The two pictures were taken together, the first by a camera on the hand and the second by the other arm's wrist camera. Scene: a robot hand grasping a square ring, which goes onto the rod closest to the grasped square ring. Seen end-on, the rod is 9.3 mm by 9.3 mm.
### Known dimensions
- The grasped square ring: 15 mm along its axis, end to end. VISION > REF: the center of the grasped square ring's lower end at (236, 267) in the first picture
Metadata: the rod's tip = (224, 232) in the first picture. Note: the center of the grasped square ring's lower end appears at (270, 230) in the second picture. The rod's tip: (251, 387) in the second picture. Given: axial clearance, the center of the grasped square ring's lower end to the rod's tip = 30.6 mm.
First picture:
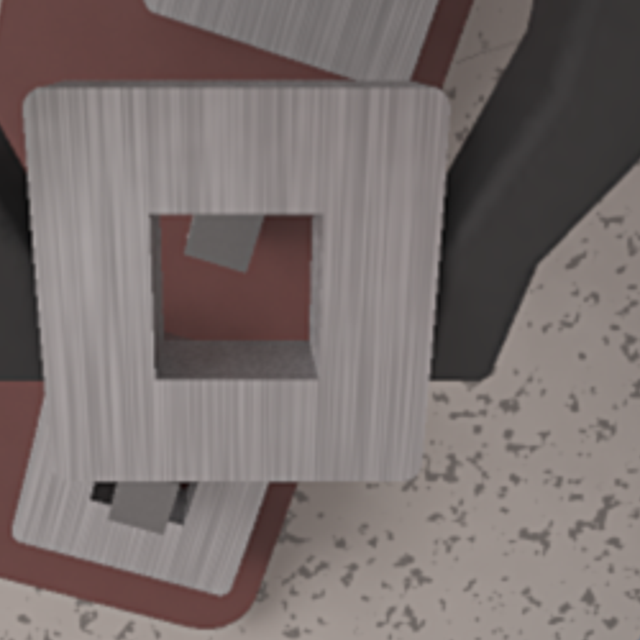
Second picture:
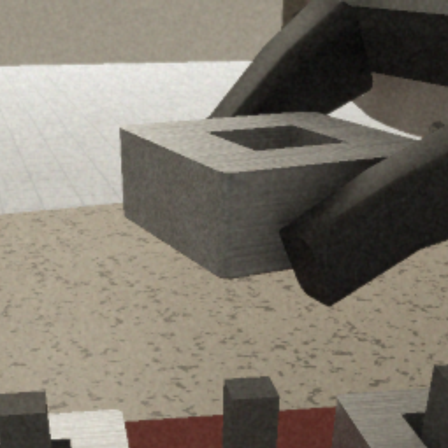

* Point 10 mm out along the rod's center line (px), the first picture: (223, 246)
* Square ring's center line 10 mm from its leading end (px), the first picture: (236, 288)
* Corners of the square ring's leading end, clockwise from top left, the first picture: (48, 80), (424, 80), (400, 431), (72, 431)
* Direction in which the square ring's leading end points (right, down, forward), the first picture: [0.00, -0.40, 0.92]
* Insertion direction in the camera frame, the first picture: [0.00, -0.40, 0.92]
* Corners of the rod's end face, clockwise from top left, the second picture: (223, 379), (268, 376), (279, 396), (232, 399)
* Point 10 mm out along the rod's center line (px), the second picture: (253, 339)
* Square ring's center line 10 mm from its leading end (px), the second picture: (273, 169)
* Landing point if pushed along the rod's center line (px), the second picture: (262, 389)
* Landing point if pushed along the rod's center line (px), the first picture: (236, 221)
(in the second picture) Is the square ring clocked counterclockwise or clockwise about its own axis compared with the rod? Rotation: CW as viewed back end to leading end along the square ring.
Counterclockwise
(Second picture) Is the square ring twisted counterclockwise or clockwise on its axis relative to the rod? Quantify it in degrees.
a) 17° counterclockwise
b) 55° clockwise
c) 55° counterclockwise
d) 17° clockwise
a
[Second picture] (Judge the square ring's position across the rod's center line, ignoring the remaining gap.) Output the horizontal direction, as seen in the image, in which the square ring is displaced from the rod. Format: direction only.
right
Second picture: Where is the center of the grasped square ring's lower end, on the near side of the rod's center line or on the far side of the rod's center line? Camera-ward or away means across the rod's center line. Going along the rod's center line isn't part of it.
Near side
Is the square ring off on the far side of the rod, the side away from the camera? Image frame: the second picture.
No
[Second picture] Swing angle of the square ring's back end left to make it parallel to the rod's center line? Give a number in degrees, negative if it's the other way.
0
